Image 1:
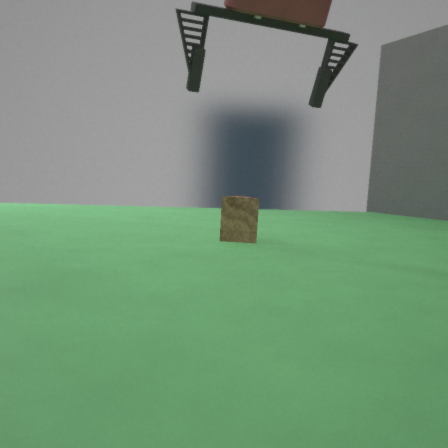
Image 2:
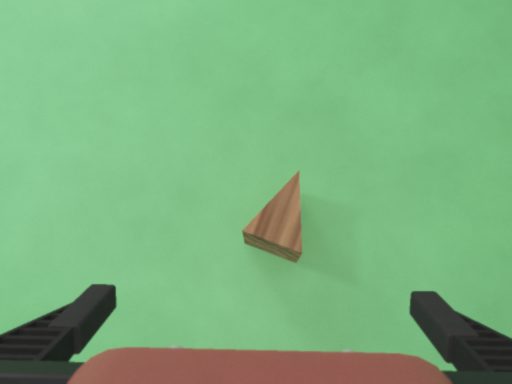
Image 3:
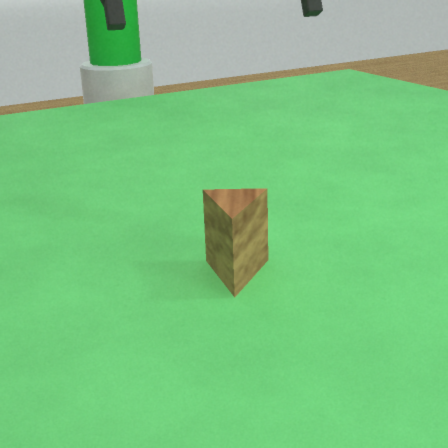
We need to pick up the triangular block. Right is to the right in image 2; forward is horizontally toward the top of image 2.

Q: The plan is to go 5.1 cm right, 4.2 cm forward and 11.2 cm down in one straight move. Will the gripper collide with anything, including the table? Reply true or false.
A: true
